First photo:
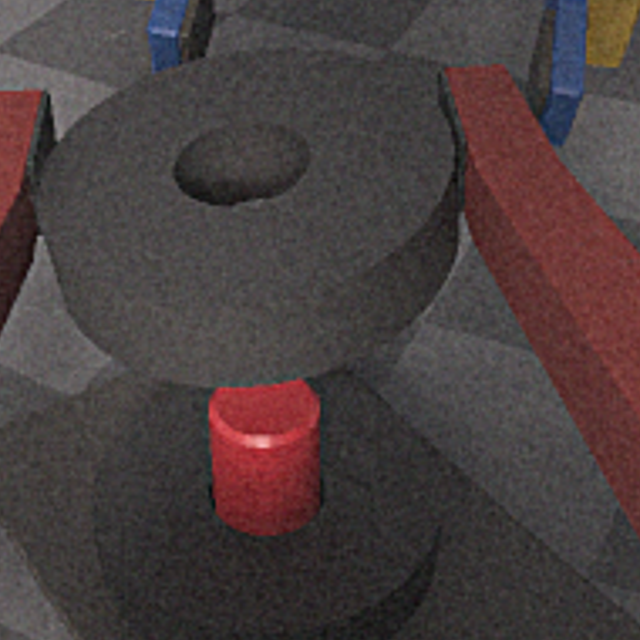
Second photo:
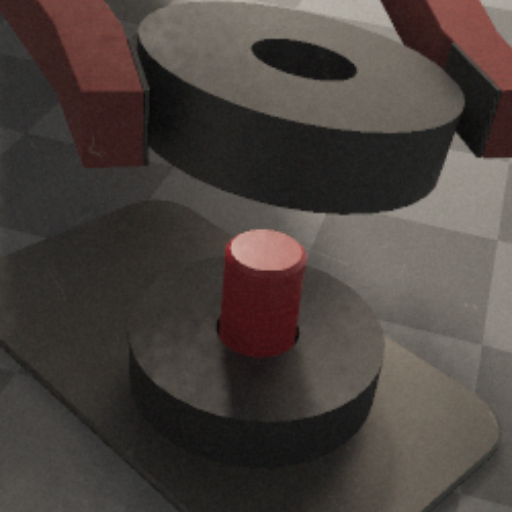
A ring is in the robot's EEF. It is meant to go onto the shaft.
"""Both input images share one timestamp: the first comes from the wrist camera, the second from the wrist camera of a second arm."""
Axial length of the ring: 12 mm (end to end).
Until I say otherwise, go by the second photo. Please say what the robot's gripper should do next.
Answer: Tilt the ring's rear end 6° left and 4° towards the camera, pivoting on its leading end. Move the ring 1.4 mm left and 3.7 mm away from the camera. Then slide it straight on.
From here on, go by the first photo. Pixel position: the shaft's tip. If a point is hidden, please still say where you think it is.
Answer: (264, 402)
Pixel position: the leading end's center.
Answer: (257, 240)
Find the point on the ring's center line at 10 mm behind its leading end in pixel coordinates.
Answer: (245, 178)
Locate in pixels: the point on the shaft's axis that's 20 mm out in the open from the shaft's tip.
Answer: (260, 290)
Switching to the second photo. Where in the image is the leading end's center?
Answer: (287, 135)
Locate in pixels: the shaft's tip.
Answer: (266, 249)
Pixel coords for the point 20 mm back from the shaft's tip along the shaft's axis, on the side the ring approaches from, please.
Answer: (277, 150)
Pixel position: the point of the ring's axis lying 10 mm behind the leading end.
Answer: (300, 75)
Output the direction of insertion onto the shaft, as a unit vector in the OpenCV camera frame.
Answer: [-0.09, 0.75, 0.65]
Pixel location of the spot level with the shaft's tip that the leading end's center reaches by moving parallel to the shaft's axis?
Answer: (272, 262)
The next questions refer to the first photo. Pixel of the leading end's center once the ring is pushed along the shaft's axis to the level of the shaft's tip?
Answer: (261, 381)
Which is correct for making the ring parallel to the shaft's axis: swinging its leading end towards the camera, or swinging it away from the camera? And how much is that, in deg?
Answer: 2° towards
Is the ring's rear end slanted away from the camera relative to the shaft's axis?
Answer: no
